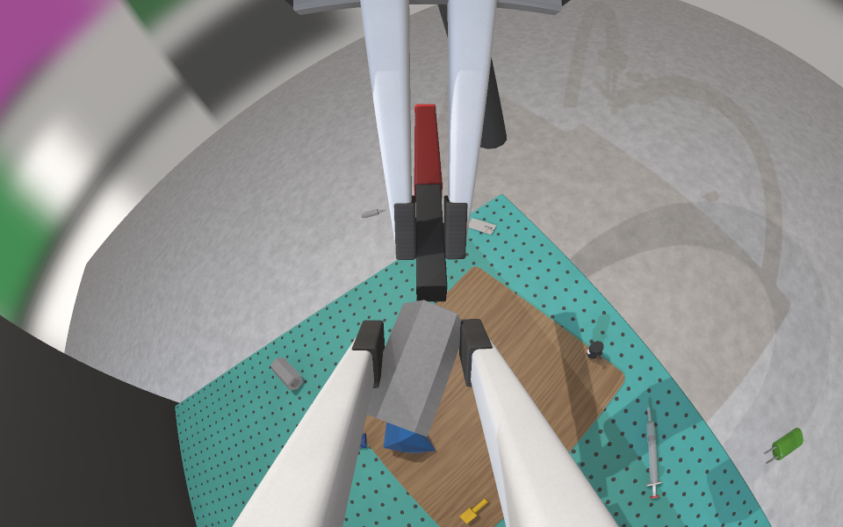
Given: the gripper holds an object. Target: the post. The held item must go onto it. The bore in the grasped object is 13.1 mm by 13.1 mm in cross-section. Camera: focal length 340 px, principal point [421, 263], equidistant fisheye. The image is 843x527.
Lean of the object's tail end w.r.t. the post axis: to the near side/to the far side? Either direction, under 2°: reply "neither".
far side

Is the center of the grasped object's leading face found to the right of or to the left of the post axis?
right

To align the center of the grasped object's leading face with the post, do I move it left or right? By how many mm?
left, 1.1 mm

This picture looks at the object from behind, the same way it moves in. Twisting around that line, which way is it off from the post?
Counterclockwise.

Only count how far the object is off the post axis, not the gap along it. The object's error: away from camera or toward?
Away from the camera.
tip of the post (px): [431, 294]
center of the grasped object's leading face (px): [434, 315]
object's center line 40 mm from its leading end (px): [400, 405]
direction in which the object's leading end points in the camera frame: [0.34, -0.82, 0.46]
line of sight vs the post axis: 59°
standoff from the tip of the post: 7.6 mm
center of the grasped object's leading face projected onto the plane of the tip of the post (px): [434, 299]
